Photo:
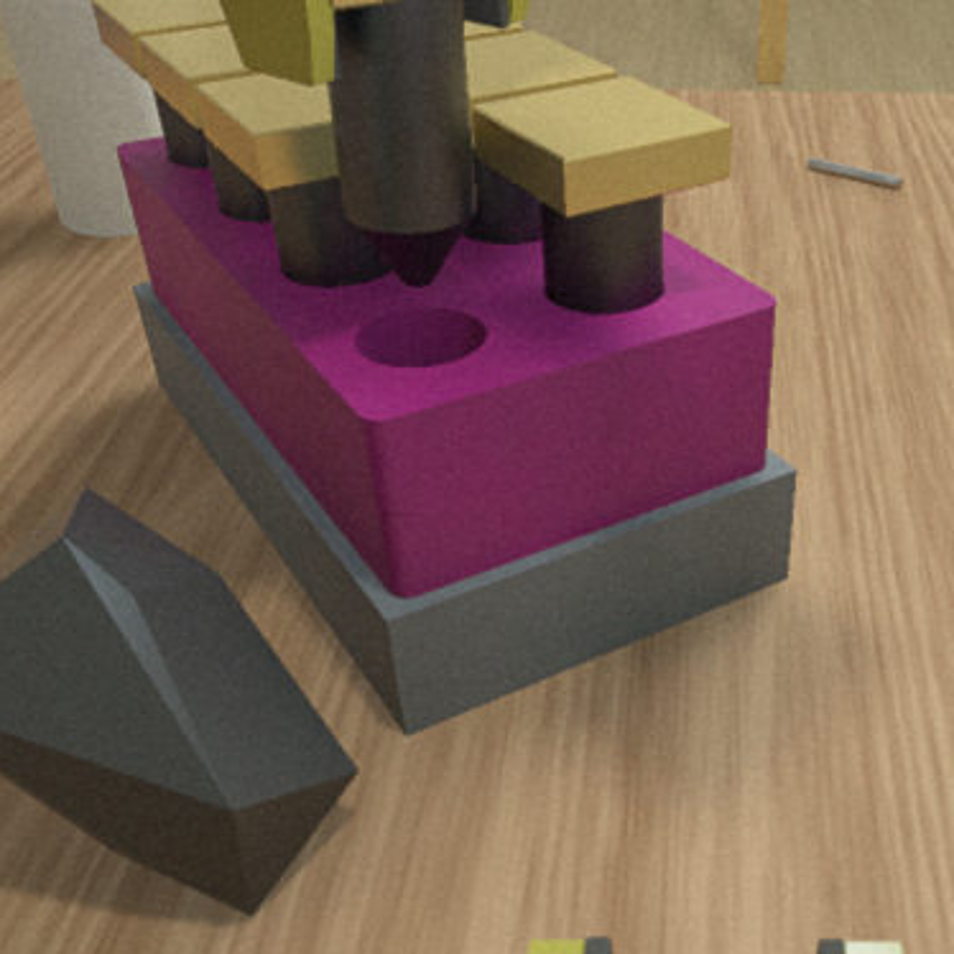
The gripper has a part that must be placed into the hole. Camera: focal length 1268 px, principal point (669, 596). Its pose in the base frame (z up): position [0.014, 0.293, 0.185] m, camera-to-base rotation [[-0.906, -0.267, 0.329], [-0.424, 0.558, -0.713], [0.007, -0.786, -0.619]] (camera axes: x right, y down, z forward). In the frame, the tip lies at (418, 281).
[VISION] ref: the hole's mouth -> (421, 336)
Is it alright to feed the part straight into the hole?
Not yet. Shift the part 0.0008 m left and 0.0102 m closer to the camera. Then push it straight in.

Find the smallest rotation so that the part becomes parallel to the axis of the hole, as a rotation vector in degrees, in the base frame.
[-1, 1, 0]

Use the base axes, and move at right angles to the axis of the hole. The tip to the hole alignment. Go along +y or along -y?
+y

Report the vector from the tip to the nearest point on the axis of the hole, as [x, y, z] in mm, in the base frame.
[-5.5, 8.6, 0.0]

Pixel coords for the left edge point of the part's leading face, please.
(403, 282)

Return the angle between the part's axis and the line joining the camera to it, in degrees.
66.4 deg

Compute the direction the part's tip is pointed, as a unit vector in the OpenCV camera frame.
[-0.02, 0.79, 0.61]

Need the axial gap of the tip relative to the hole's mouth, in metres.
0.0069 m

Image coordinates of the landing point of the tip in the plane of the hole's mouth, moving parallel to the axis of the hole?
(422, 313)

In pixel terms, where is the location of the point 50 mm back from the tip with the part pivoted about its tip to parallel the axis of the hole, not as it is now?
(385, 12)
